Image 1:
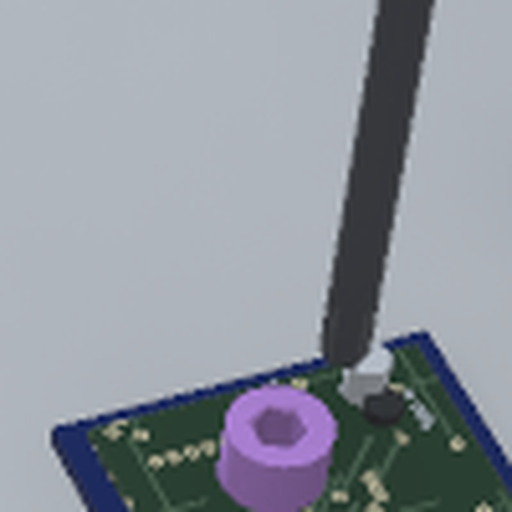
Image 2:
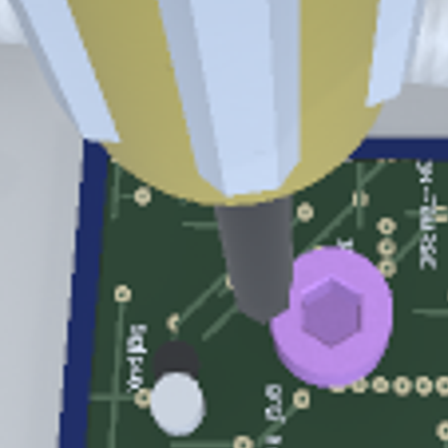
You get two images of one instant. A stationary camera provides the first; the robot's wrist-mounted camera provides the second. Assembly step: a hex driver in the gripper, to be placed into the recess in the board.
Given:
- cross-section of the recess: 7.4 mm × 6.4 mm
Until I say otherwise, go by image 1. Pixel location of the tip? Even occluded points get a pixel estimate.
(343, 353)
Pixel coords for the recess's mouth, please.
(280, 426)
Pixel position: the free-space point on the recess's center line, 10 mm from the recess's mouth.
(290, 372)
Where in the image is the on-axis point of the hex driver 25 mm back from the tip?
(369, 208)
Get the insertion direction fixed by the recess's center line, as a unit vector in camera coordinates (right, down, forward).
[-0.01, 0.57, 0.82]
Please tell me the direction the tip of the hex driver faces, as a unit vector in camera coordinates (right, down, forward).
[0.00, 0.59, 0.81]
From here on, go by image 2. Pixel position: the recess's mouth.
(331, 310)
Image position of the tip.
(263, 294)
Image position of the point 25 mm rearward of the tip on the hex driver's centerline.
(258, 246)
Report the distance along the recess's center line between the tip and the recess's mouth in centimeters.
1.1 cm
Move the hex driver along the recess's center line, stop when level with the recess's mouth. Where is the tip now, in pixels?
(265, 312)
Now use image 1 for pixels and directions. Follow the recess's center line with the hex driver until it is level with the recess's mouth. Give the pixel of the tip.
(332, 410)
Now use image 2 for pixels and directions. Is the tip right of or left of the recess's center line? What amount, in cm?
0.8 cm left
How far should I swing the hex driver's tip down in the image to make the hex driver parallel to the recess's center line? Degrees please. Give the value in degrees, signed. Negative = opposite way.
1.2
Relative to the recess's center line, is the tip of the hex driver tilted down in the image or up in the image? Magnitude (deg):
1.2 deg up
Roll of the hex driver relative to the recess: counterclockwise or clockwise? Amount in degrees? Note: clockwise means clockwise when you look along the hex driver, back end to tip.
1.4 deg counterclockwise
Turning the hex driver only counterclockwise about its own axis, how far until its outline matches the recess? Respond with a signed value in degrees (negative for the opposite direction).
-1.4
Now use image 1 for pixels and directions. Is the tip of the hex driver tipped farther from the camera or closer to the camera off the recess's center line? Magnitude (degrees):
0.9 deg closer
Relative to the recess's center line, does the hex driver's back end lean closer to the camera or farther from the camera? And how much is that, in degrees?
0.9 deg farther
